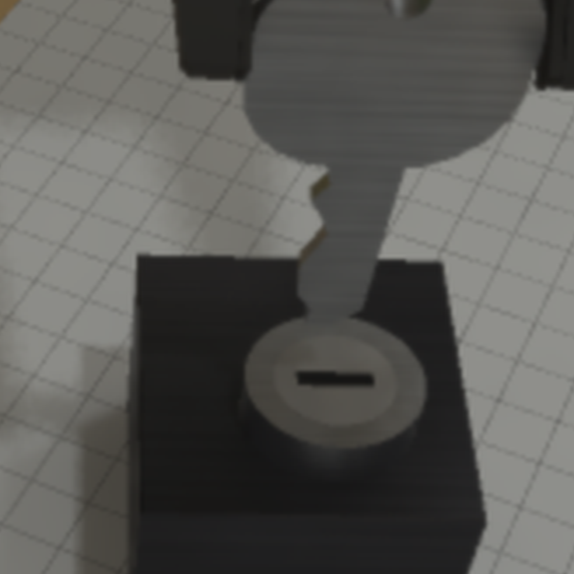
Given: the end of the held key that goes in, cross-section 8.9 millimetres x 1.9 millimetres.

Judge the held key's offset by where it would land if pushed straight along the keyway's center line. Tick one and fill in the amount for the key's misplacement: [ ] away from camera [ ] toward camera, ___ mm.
Toward camera, 1.4 mm

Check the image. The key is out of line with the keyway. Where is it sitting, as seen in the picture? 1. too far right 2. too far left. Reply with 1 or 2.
2

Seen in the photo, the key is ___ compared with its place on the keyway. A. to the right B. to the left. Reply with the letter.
B

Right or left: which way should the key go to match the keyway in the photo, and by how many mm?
Right, 3.5 mm

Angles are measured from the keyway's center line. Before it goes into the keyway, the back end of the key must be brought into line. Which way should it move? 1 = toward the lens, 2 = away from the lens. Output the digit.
2

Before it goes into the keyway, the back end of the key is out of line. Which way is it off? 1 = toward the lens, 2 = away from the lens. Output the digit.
1

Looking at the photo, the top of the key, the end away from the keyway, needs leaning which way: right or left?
left
